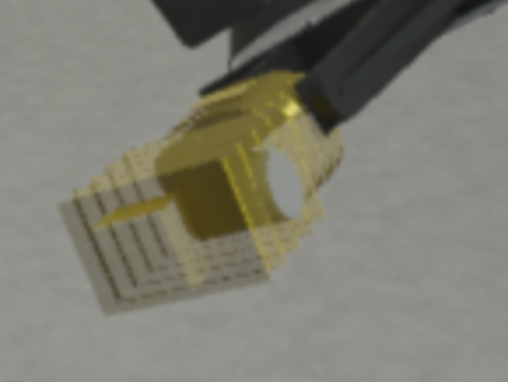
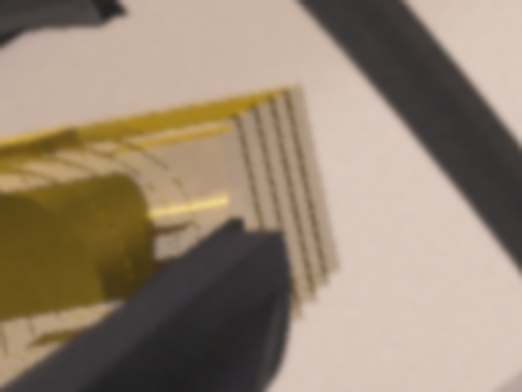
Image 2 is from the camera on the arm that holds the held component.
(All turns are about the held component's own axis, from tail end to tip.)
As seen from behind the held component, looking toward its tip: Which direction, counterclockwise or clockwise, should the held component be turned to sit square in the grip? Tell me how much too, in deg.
11° clockwise
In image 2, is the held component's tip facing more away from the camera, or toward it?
Away
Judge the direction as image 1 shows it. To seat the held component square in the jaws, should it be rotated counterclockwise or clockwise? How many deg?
11° counterclockwise
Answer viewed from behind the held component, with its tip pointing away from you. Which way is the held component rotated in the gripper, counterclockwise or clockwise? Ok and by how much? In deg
11° counterclockwise
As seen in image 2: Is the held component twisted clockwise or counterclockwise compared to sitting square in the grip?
Counterclockwise
